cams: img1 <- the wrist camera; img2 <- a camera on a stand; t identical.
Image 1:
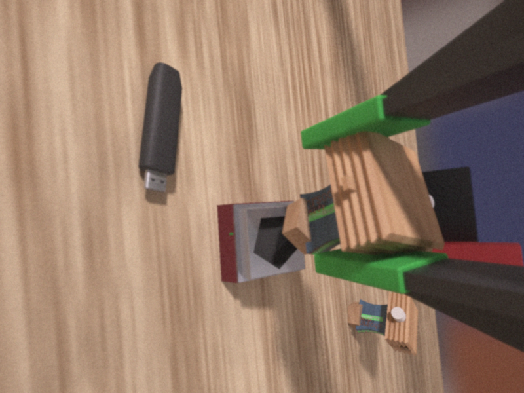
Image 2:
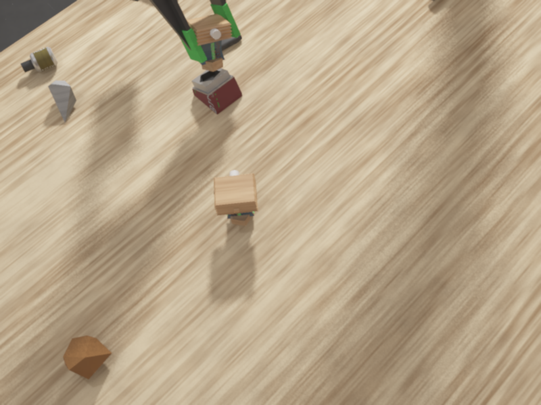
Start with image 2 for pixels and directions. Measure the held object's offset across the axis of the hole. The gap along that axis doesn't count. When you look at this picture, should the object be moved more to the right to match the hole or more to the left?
left
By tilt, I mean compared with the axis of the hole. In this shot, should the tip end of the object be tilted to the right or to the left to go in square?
It should be tilted to the right.
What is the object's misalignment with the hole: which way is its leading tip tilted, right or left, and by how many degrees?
Left, 18.6 degrees
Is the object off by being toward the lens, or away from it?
Toward the lens, 4.2 mm.
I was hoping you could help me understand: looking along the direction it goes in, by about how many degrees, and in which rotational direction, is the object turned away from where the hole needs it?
11.5° clockwise
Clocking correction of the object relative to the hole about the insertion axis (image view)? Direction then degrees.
CCW 11.5 deg
